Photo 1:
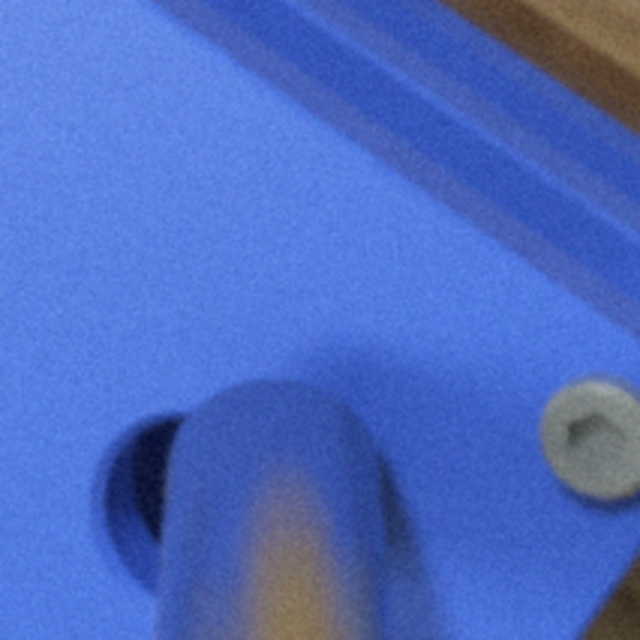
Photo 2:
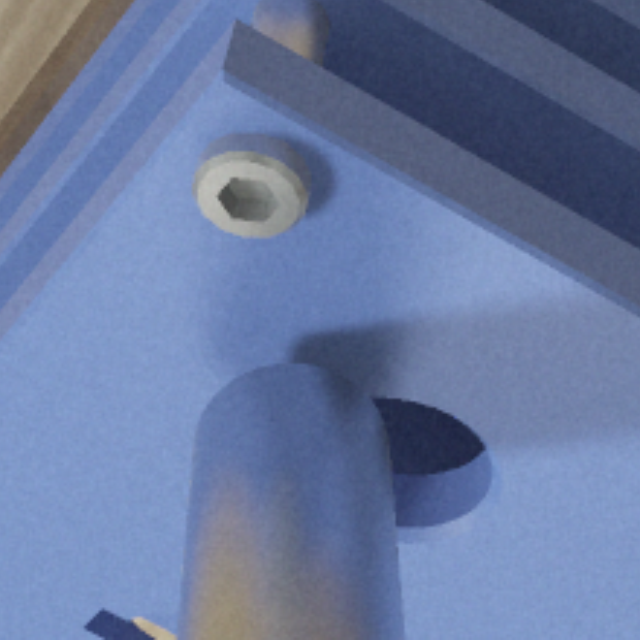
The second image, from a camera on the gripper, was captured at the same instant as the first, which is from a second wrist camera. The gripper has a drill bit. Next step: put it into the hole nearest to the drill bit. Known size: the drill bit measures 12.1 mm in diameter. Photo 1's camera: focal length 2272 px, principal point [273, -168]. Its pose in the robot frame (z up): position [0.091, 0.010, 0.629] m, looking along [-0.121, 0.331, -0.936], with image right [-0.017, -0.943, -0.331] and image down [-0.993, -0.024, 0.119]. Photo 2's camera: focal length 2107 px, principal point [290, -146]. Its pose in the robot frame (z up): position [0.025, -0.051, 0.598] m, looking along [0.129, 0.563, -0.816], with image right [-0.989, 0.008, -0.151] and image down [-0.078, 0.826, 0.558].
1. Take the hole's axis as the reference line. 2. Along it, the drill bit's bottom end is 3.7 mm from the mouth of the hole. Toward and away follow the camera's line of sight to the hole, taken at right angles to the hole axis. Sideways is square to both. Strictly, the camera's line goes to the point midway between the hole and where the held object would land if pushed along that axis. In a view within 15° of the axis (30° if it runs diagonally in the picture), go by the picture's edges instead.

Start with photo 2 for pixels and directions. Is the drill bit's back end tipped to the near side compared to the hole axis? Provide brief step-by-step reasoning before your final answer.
If it were straight, the drill bit would be seen about 50° from end-on
It's seen about 31° from end-on
Its back end leans 50 - 31 = 19° to the near side, so its leading end points to the far side
=> yes
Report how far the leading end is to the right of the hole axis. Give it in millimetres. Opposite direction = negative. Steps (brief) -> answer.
Leading end at [291, 441], hole at [393, 472]
Gap along the axis ≈ 3.7 mm
Pushed straight in, it lands at [299, 394]
Its miss has a component of 105.1 px left
Scale that way ≈ 15.64 px/mm
Offset = 105.1 / 15.64 = 6.7 mm
=> -6.7
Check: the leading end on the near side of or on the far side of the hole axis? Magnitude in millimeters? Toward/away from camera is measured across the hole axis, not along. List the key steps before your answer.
Photo 2: leading end at [291, 441], hole at [393, 472]
Photo 1: leading end at [273, 462], hole at [196, 523]
Let g be the gap along the axis, d the offset away from photo 2's camera, and s the offset to the right in photo 2
s ≈ -6.7 mm
In photo 2 it looks -0.8 mm out along the axis: 0.77 g + 0.63 d + 0.02 s = -0.8
In photo 1 it looks 0.9 mm across the axis (right is positive): -0.83 d + 0.56 s = 0.9
Solving: g = 3.7 mm, d = -5.6 mm
=> 5.6 mm to the near side
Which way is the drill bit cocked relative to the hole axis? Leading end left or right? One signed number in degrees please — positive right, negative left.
-6
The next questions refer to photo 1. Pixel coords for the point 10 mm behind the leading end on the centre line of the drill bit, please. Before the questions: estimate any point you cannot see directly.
[273, 561]
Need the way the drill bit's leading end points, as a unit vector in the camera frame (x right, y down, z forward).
[0.00, -0.26, 0.96]
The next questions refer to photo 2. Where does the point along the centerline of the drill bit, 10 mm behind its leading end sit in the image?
[291, 533]
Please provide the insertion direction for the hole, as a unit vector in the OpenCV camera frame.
[0.15, -0.56, 0.82]
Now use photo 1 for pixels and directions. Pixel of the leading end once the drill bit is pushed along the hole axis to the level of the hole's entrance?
[294, 438]
